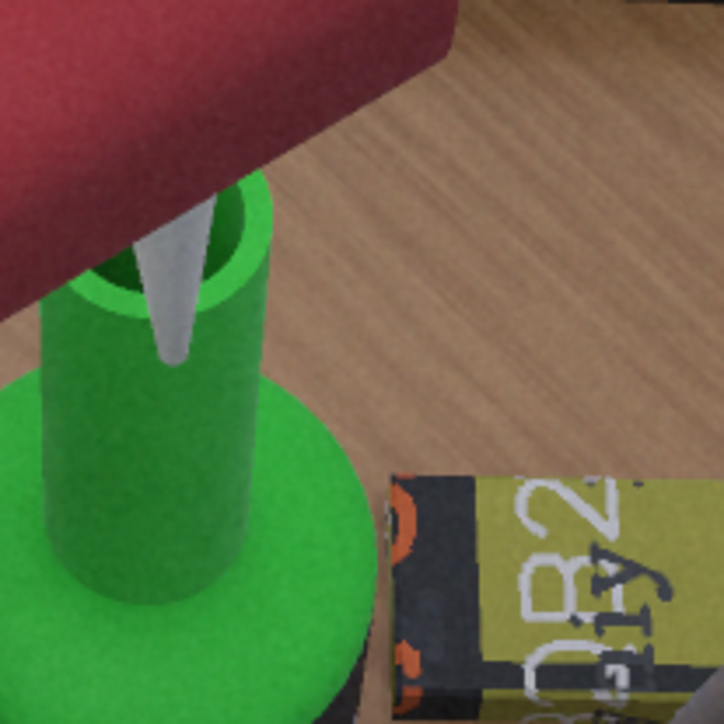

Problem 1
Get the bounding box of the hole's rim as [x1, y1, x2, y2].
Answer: [64, 135, 245, 293]

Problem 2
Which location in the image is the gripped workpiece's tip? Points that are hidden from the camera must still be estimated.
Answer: (173, 351)

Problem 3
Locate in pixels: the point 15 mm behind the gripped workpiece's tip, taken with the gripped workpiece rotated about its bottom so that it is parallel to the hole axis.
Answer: (177, 244)

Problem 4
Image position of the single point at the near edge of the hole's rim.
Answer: (152, 294)

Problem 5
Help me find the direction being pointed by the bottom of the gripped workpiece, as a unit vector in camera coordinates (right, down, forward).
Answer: [0.05, 0.51, 0.86]

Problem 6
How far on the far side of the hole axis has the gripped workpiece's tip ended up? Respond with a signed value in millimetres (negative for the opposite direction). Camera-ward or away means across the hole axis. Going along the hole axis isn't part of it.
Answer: -12.7

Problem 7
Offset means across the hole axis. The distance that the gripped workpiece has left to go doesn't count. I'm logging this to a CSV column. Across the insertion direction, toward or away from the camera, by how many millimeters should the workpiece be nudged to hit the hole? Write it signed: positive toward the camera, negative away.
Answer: -12.7

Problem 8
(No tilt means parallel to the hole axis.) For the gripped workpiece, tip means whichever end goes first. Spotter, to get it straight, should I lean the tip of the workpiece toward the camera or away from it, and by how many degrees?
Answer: Toward the camera, 2°

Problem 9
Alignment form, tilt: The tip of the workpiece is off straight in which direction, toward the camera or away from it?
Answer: The tip is off straight by 2° away from the camera.

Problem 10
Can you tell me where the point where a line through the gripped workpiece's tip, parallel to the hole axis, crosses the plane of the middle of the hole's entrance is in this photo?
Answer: (172, 380)

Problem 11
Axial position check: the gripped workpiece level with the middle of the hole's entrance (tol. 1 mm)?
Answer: No

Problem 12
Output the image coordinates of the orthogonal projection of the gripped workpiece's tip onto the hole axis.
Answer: (155, 183)

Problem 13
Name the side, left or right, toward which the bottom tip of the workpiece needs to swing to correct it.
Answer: left

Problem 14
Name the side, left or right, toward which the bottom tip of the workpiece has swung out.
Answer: right

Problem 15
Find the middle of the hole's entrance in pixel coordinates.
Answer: (154, 213)

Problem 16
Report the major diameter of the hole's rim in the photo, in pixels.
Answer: 181 px

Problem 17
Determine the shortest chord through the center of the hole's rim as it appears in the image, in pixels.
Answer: 158 px
